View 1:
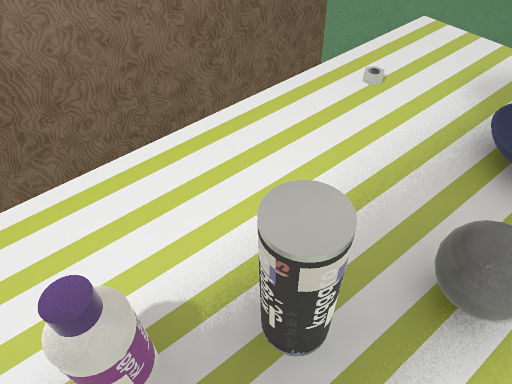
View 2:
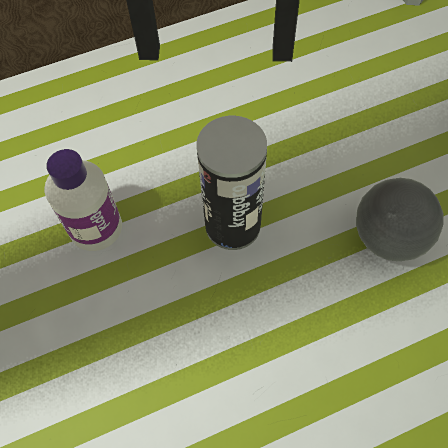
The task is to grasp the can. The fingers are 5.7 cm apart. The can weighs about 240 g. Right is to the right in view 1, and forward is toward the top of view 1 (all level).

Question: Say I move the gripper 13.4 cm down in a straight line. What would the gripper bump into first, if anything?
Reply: Nothing
